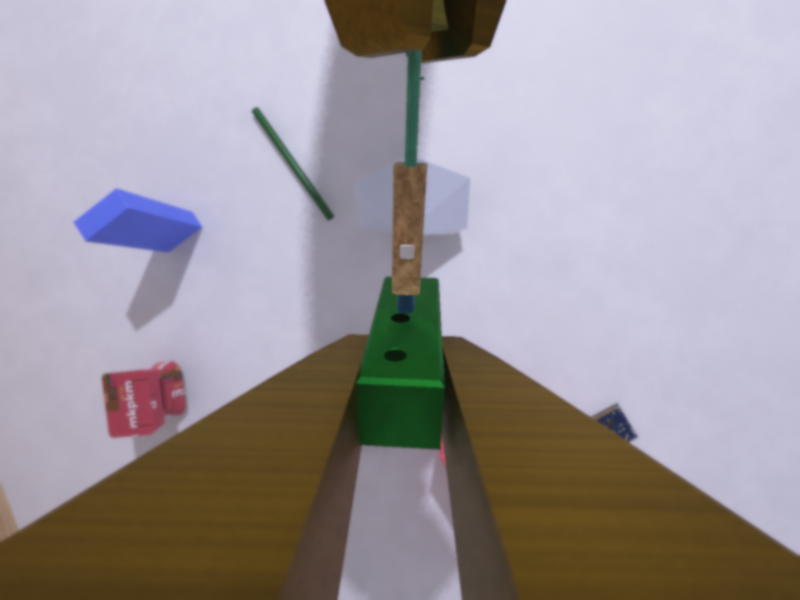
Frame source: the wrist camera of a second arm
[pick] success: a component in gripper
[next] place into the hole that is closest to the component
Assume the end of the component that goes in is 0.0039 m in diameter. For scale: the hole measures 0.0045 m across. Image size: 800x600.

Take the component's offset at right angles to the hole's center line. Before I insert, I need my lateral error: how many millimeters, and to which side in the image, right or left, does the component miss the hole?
1.2 mm, right

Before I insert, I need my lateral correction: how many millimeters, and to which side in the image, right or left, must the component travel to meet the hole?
1.2 mm, left

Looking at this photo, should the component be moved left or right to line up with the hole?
It should be moved left.
